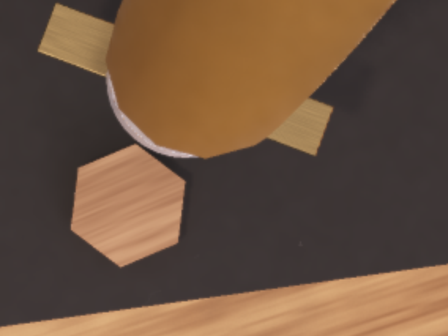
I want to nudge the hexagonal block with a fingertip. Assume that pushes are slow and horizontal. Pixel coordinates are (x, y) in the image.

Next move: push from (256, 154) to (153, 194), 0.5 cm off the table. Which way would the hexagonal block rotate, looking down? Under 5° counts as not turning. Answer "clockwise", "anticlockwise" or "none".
none
